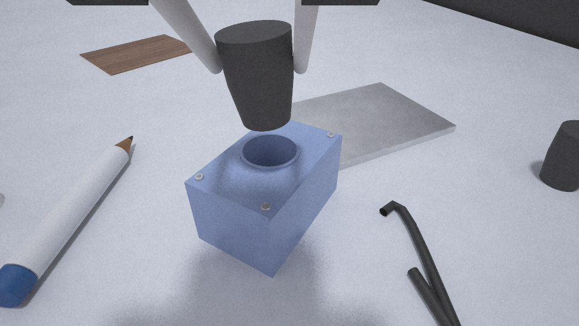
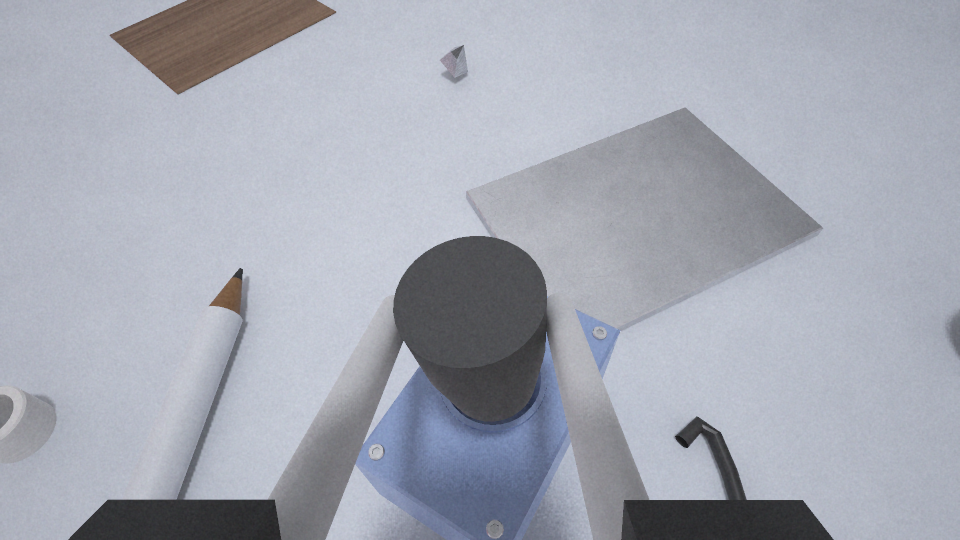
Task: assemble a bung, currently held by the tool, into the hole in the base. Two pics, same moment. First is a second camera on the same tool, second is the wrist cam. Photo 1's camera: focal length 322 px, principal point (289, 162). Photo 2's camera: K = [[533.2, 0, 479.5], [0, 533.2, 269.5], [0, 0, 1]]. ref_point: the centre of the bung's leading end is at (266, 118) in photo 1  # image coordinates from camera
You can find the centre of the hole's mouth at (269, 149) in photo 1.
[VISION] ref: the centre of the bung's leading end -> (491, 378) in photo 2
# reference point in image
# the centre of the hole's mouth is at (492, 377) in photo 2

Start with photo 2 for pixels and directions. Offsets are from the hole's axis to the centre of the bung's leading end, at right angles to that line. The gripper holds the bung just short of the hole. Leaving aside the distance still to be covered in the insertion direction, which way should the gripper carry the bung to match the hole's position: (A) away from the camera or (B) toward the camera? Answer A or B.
A
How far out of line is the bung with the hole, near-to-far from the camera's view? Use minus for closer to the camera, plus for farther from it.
-12 mm
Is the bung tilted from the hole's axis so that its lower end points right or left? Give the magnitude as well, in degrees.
5 degrees right
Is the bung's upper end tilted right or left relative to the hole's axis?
left
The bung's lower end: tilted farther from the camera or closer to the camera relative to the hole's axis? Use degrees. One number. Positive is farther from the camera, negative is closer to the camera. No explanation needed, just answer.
0
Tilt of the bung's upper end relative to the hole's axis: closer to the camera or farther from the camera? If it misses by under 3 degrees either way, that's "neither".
neither
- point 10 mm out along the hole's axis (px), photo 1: (269, 134)
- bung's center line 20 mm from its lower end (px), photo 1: (260, 79)
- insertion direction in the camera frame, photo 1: [0.00, 0.79, 0.61]
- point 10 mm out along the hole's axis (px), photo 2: (492, 363)
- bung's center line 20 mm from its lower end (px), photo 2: (481, 343)
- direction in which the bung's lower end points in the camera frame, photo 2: [0.13, 0.57, 0.81]
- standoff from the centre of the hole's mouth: 27 mm
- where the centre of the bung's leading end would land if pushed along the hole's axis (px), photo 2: (493, 414)
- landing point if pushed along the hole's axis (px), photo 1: (268, 162)
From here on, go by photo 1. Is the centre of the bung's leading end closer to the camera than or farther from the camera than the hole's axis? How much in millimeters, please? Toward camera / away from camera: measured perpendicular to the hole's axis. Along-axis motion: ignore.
12 mm closer
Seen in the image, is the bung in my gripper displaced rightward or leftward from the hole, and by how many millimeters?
Leftward, 1 mm
